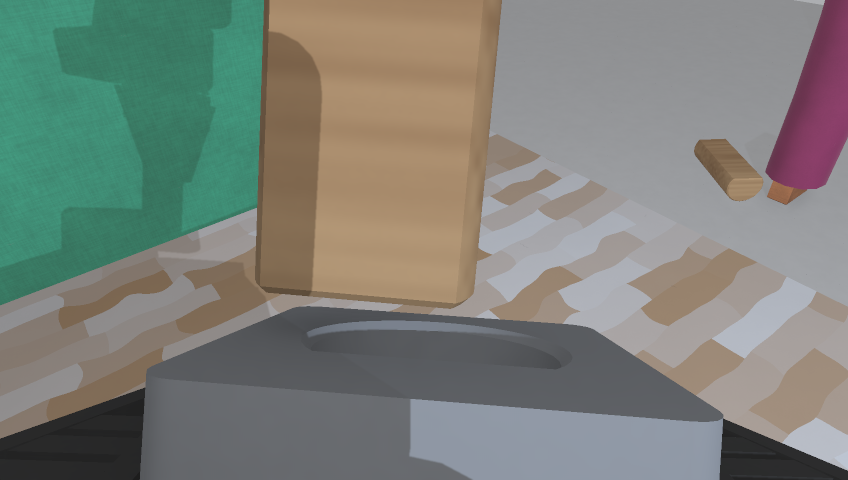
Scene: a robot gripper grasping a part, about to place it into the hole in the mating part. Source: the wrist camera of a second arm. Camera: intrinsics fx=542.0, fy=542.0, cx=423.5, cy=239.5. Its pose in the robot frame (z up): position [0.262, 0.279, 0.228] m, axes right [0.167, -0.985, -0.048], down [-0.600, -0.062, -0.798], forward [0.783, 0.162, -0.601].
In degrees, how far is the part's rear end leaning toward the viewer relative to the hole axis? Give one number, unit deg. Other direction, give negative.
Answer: 9
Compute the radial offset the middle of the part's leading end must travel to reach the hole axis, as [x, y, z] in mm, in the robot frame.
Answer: [-3.9, -9.1, 3.0]
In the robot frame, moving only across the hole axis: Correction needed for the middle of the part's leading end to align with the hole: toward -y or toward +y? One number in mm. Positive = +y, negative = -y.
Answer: -9
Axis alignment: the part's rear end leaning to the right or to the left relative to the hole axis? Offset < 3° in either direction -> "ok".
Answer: ok
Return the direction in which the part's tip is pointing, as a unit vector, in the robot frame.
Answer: [-0.49, 0.04, -0.87]
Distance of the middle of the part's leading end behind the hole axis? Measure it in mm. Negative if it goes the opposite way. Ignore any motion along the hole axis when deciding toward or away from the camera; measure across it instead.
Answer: 7
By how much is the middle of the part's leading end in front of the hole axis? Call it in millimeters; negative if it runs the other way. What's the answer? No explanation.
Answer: -7
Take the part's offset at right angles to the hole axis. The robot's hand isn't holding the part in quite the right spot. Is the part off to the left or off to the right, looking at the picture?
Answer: It's off to the left.
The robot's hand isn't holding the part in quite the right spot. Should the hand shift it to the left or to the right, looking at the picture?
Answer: It should shift it to the right.
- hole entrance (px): (436, 342)
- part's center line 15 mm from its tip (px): (375, 156)
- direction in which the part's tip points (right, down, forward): [-0.08, 0.99, 0.15]
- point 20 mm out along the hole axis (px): (448, 150)
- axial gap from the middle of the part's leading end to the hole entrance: 5 mm
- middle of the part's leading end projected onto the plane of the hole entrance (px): (364, 327)
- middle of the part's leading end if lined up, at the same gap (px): (438, 297)
